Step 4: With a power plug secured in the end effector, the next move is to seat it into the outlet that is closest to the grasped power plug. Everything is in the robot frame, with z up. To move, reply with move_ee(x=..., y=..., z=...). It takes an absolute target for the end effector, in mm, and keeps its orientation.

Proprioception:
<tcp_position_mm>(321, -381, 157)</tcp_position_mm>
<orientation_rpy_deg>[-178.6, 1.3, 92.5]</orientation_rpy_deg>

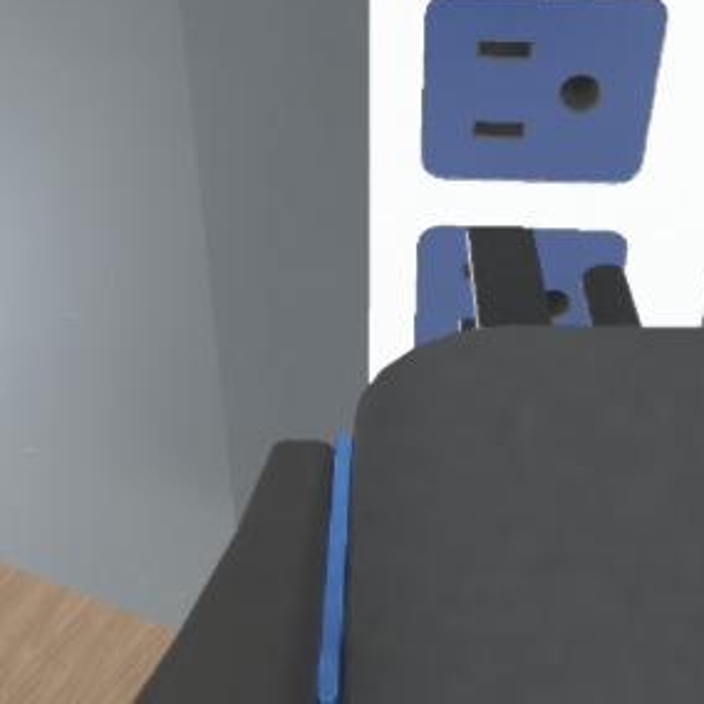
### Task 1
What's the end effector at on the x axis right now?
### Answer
321 mm
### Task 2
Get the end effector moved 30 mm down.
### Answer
move_ee(x=321, y=-381, z=127)
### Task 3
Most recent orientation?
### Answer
[-178.6, 1.3, 92.5]
